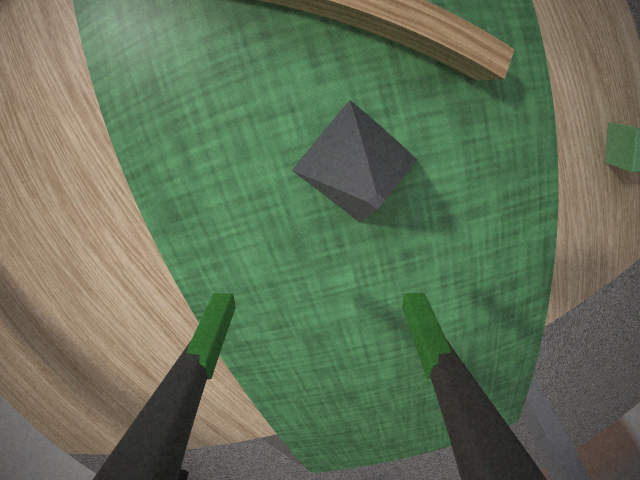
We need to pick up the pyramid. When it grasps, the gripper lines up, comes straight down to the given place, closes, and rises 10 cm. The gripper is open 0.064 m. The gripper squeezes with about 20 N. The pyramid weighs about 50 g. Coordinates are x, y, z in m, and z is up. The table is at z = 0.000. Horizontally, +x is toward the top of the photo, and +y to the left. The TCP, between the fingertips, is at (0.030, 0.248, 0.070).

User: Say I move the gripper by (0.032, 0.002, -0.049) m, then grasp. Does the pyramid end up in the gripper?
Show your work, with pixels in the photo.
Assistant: Open fingertips: (247, 185) and (381, 184)
Their height above the table: 0.021 m
Way in: a finger hits the pyramid at (391, 190).
Answer: No.
